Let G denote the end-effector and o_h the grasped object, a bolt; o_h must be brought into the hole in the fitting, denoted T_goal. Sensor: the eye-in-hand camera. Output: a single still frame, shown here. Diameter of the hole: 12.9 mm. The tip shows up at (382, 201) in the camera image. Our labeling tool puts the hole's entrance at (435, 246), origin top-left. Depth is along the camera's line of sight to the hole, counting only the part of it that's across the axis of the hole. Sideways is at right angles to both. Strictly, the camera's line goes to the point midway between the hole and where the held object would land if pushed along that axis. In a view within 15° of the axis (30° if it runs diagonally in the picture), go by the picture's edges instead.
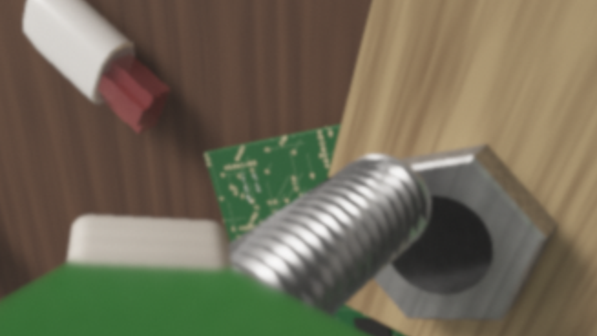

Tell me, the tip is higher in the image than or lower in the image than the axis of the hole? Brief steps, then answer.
Tip at (382, 201), hole at (435, 246)
Gap along the axis ≈ 4.2 mm
Pushed straight in, it lands at (399, 188)
Its miss has a component of 68.0 px toward the top of the picture
Scale that way ≈ 8.45 px/mm
Offset = 68.0 / 8.45 = 8.0 mm
Answer: higher

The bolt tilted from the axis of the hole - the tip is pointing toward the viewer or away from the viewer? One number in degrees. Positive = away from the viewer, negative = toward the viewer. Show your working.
Tip at (382, 201)
20 mm back along its center line: (286, 276)
If it were straight, that would be at (286, 276)
The difference has a component of 0.0 px away from the viewer
At about 7.52 px/mm, that's 0.0 / 7.52 = 0.0 mm
Its back end leans asin(0.0 / 20) = 0° that way
Answer: 0

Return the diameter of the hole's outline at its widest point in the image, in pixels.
112

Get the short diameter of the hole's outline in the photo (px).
96
